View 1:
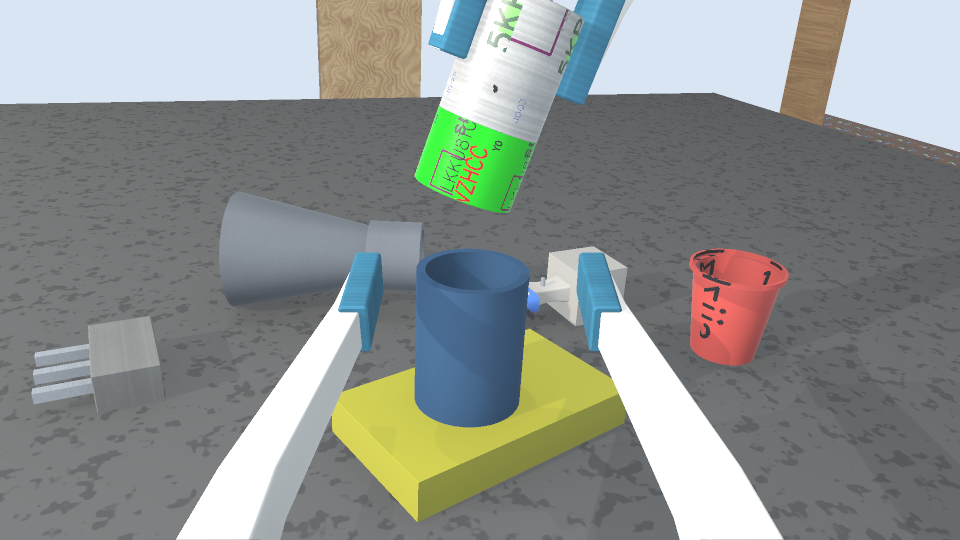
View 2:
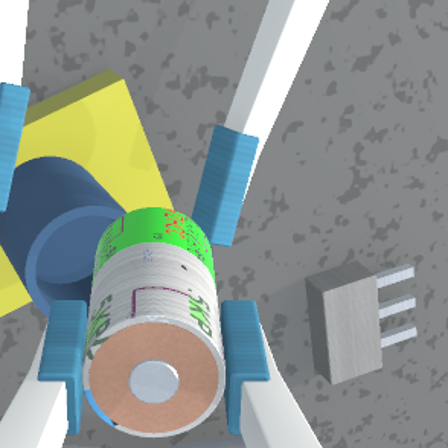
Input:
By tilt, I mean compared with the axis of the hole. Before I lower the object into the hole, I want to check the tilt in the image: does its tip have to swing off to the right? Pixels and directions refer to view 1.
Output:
Yes
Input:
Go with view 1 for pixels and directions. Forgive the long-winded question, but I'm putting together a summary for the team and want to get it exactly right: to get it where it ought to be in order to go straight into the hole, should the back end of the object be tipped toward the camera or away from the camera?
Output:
Toward
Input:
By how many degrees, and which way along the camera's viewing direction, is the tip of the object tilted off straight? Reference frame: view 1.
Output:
8° toward the camera
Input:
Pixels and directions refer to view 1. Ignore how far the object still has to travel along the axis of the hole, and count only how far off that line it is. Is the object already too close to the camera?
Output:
Yes
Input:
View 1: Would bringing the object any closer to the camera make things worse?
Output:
Yes
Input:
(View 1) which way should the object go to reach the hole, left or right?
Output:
right
